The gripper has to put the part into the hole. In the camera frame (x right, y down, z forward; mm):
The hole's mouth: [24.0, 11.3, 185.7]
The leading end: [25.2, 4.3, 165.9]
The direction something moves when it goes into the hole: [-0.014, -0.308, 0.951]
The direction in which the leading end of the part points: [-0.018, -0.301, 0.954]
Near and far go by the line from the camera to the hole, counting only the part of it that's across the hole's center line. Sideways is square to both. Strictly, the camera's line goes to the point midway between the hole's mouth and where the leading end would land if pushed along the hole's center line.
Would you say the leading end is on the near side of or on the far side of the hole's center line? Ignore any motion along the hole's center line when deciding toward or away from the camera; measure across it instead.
Near side
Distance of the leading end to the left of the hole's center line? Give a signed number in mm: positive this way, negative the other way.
-6.0
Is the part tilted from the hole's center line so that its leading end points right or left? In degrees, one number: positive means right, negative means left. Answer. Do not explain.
0
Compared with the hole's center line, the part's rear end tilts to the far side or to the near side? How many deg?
0 deg
